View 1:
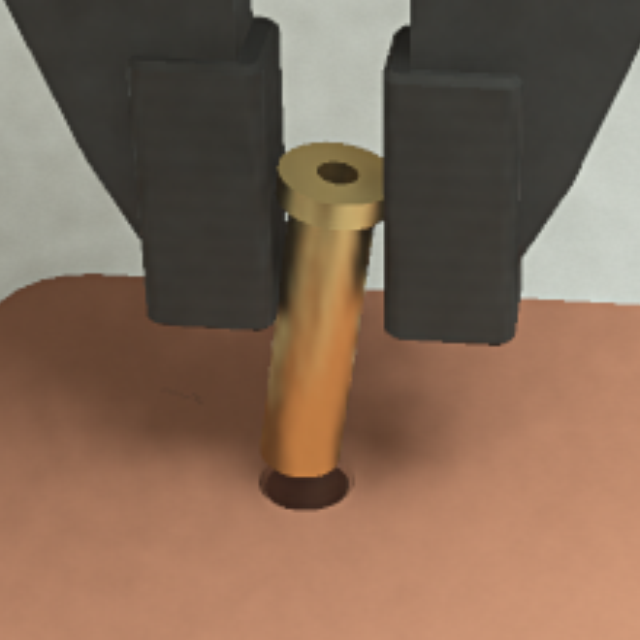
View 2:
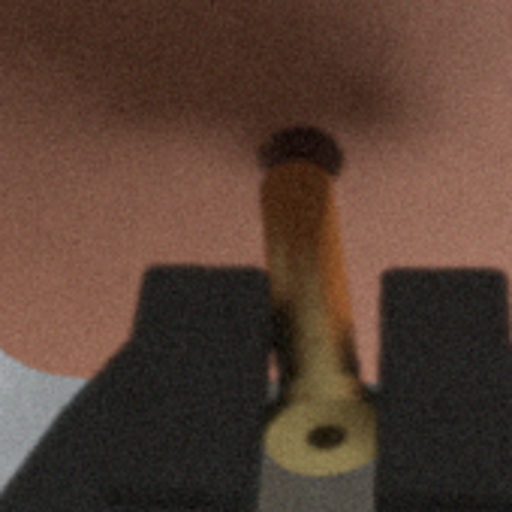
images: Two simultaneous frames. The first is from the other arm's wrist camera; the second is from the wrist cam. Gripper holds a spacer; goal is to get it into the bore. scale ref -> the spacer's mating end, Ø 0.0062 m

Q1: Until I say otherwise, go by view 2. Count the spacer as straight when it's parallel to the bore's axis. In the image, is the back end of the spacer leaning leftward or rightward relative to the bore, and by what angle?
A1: Rightward, 8.2°
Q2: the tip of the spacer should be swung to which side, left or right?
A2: right
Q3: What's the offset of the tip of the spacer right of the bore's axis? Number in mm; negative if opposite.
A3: -0.3
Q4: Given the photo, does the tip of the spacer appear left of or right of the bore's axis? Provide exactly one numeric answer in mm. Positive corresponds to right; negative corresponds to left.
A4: -0.3
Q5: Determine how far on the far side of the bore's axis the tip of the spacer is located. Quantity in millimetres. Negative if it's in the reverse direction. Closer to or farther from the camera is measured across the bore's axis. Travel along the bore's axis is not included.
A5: 0.5
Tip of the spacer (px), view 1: (299,452)
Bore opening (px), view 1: (306,481)
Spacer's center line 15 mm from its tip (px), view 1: (321,291)
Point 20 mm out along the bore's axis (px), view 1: (298,261)
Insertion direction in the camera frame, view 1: [0.00, 0.79, 0.61]
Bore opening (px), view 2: (302,160)
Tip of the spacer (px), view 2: (296,190)
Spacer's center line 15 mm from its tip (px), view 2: (313,328)
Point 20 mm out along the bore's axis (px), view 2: (287,342)
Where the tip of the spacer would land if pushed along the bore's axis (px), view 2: (298,164)
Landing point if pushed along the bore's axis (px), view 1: (301,484)
